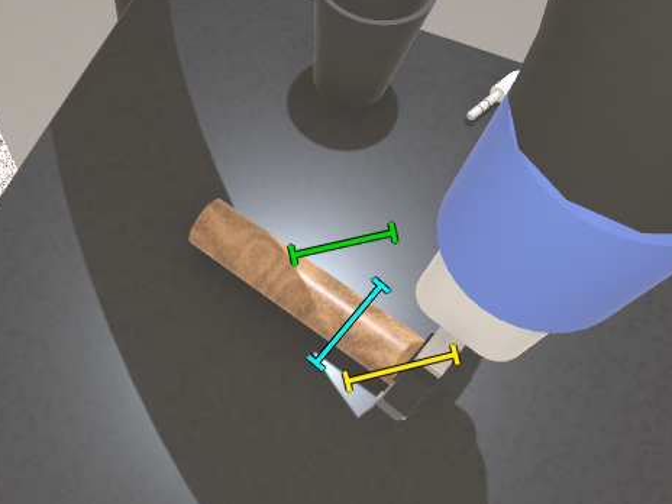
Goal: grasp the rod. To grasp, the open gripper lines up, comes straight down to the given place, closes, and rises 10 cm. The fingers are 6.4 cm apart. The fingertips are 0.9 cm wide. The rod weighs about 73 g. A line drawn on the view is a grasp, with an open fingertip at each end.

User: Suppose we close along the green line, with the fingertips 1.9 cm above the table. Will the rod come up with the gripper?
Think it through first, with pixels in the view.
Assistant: Open fingertips: [292, 255] and [393, 232]
Way in: a finger hits the rod at [284, 255].
Answer: No
